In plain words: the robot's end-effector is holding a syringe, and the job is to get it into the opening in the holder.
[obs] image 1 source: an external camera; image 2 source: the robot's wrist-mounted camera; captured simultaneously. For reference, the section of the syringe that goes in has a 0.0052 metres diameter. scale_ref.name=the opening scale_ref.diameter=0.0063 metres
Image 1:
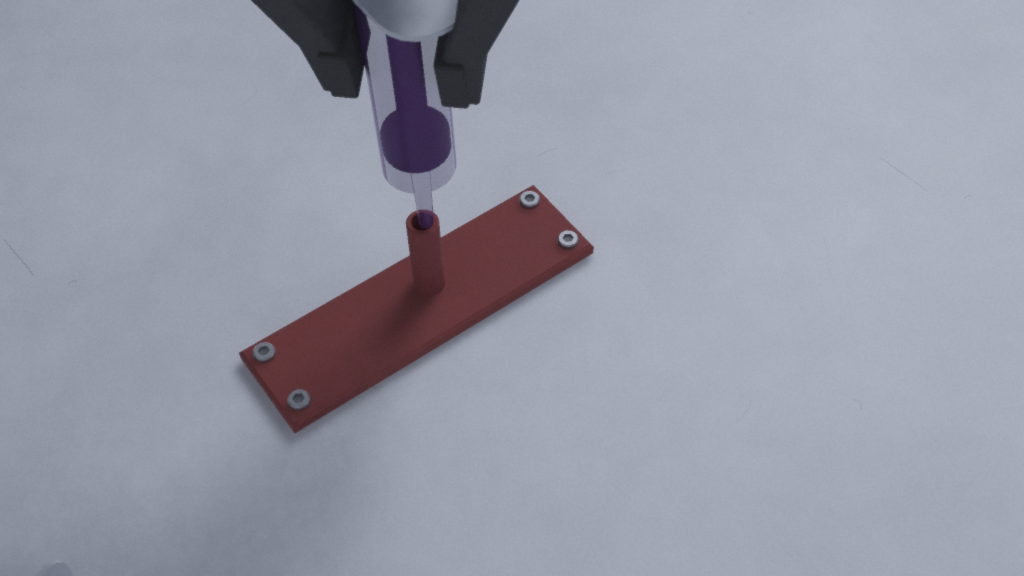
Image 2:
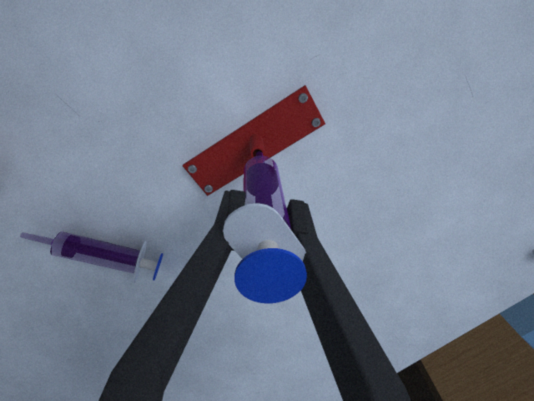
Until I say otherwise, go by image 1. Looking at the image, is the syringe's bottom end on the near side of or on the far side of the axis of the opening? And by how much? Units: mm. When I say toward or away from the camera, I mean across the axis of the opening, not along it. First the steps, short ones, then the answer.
Image 1: leading end at (426, 222), opening at (422, 221)
Image 2: leading end at (259, 154), opening at (257, 153)
Let g be the gap along the axis, d the offset away from image 1's camera, and s the offset to the right in image 1
s ≈ 1.1 mm
In image 1 it looks -0.3 mm out along the axis: 0.63 g + 0.78 d = -0.3
In image 2 it looks 0.7 mm out along the axis: 0.34 g - 0.94 d + 0.03 s = 0.7
Solving: g = 0.3 mm, d = -0.6 mm
Answer: near side, 0.6 mm
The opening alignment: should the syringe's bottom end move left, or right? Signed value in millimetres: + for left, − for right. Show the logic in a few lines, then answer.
Leading end at (426, 222), opening at (422, 221)
Gap along the axis ≈ 0.2 mm
Pushed straight in, it lands at (426, 222)
Its miss has a component of 4.1 px right
Scale that way ≈ 3.68 px/mm
Offset = 4.1 / 3.68 = 1.1 mm
Answer: 1.1
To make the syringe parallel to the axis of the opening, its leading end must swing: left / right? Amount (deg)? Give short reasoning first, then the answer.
Leading end at (426, 222)
50 mm back along its center line: (410, 98)
If it were straight, that would be at (412, 92)
The difference has a component of 2.3 px left
At about 4.18 px/mm, that's 2.3 / 4.18 = 0.6 mm
Its back end leans asin(0.6 / 50) = 1° that way, so its leading end points right
Answer: left, 1°
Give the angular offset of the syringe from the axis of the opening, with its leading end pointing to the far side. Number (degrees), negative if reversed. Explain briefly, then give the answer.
Leading end at (426, 222)
50 mm back along its center line: (410, 98)
If it were straight, that would be at (412, 92)
The difference has a component of 5.6 px to the near side
At about 3.02 px/mm, that's 5.6 / 3.02 = 1.9 mm
Its back end leans asin(1.9 / 50) = 2° that way, so its leading end points to the far side
Answer: 2
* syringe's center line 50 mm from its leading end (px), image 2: (263, 194)
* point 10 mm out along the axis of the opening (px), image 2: (258, 159)
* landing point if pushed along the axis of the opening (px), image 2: (259, 154)
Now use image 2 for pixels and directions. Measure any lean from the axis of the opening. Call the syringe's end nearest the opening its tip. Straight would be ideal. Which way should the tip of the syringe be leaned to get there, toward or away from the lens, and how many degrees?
Away from the lens, 2°
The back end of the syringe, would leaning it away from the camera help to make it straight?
No
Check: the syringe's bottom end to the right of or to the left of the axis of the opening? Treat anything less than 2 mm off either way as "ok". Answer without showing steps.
ok
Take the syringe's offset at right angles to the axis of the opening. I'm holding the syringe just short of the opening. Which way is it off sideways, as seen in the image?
Right.
